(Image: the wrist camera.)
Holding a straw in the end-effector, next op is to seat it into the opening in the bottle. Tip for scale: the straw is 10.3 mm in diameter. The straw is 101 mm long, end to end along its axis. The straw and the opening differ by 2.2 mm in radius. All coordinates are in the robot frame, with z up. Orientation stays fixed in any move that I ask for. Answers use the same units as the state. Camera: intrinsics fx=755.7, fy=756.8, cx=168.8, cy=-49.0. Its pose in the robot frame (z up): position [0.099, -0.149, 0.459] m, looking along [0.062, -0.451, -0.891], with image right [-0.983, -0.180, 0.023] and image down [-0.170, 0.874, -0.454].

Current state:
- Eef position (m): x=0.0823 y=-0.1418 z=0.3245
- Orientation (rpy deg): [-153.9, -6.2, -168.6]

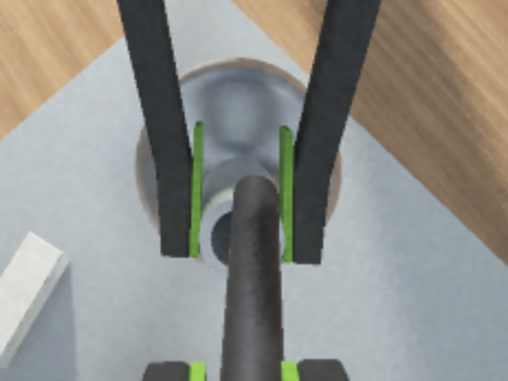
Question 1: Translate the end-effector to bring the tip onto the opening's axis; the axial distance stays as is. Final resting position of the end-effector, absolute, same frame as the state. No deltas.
x=0.0833 y=-0.1311 z=0.3185
